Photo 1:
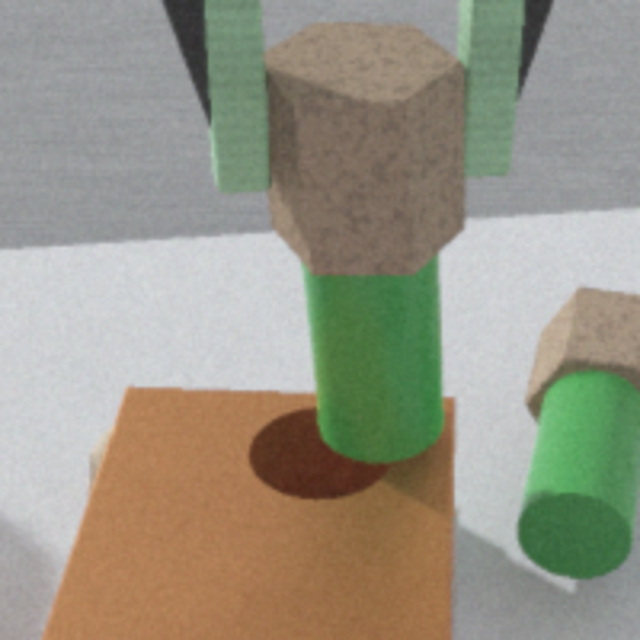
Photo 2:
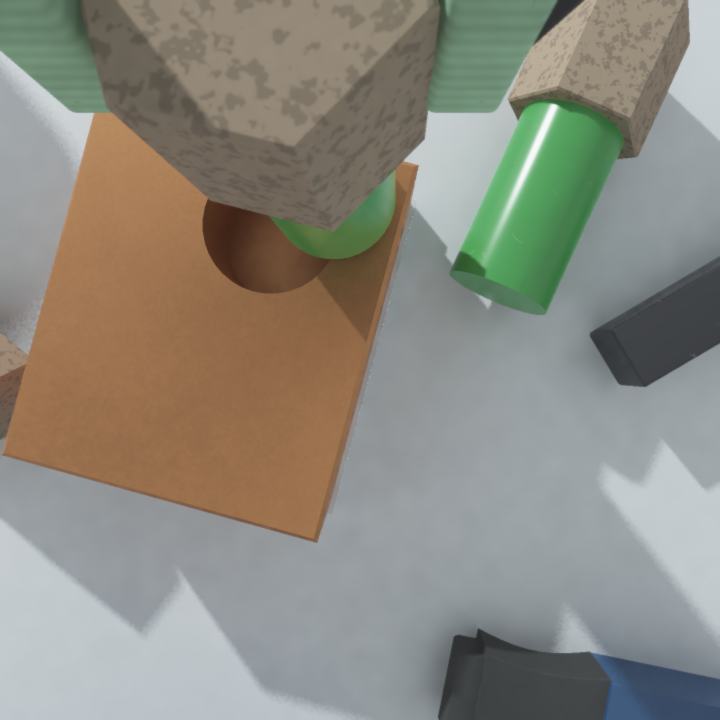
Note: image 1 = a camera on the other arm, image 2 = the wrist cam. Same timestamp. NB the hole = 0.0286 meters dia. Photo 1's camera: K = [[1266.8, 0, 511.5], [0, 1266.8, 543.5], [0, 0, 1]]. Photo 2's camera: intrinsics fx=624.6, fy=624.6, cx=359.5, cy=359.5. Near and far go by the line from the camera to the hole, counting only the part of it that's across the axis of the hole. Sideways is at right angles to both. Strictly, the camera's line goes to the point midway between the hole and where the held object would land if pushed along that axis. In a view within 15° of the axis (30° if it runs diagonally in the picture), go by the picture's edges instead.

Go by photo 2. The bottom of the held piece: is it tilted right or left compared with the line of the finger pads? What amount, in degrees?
4° right

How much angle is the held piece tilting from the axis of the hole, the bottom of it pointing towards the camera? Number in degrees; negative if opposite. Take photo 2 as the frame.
+1

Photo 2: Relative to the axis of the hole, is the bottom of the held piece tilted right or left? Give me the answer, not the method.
Right

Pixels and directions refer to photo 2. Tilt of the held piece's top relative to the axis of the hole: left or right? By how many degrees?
2° left

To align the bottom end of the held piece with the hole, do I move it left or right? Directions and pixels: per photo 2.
Left

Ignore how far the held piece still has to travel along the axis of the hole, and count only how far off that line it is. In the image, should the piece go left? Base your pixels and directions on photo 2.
Yes
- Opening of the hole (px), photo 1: (322, 451)
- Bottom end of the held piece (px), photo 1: (382, 421)
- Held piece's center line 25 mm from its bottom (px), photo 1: (374, 317)
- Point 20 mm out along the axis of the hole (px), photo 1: (316, 368)
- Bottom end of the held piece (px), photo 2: (334, 197)
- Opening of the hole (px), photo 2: (271, 224)
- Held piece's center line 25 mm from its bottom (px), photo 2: (318, 156)
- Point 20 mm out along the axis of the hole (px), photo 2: (251, 198)
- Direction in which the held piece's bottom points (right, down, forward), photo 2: [0.06, 0.01, 1.00]
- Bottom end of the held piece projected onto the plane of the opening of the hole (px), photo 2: (334, 199)
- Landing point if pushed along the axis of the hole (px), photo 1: (382, 426)

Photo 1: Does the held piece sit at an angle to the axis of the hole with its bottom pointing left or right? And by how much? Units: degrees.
2° right

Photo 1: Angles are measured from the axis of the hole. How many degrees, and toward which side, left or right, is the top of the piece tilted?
2 degrees, left

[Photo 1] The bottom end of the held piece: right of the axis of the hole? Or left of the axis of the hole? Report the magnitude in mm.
12.1 mm right

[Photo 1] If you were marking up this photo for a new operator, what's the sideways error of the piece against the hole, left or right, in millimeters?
Right, 12.1 mm
